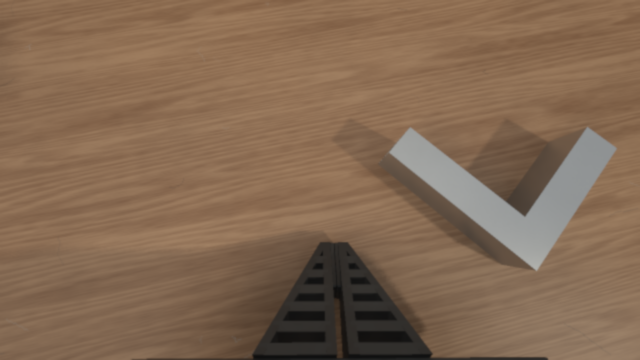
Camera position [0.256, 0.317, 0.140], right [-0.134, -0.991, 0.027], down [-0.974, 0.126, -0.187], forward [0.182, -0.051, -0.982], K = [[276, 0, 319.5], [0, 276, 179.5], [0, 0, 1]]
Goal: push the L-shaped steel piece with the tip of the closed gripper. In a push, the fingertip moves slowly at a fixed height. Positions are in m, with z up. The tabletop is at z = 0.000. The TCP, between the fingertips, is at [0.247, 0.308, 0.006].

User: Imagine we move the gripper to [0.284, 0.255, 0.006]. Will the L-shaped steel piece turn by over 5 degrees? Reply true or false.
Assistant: true
